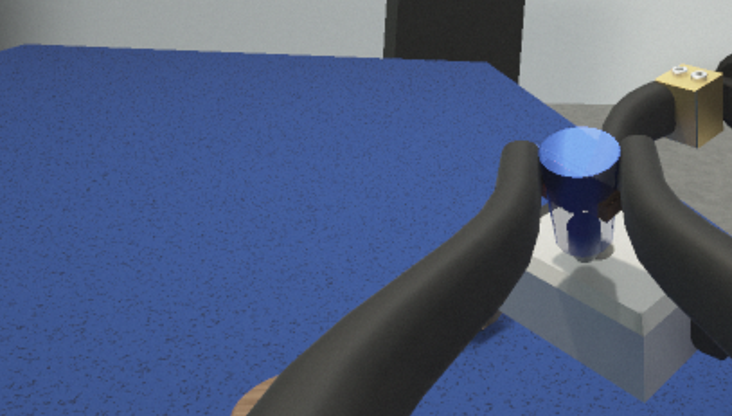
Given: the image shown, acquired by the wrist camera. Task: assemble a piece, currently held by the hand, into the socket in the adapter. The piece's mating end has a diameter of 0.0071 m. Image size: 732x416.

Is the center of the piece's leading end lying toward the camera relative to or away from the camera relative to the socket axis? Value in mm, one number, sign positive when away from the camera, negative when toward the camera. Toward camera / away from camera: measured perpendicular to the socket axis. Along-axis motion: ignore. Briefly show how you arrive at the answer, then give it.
Leading end at [585, 254], socket at [595, 248]
Gap along the axis ≈ 2.5 mm
Pushed straight in, it lands at [585, 264]
Its miss has a component of 15.6 px toward the camera
Scale that way ≈ 2.74 px/mm
Offset = 15.6 / 2.74 = 5.7 mm
=> -5.7

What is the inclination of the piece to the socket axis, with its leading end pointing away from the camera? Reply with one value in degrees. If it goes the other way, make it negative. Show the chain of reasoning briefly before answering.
If it were straight, the piece would be seen about 55° from end-on
It's seen about 45° from end-on
Its tail end leans 55 - 45 = 10° toward the camera, so its leading end points away from the camera
=> 10
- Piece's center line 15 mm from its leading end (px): [582, 199]
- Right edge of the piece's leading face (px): [596, 254]
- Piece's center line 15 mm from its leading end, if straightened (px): [582, 191]
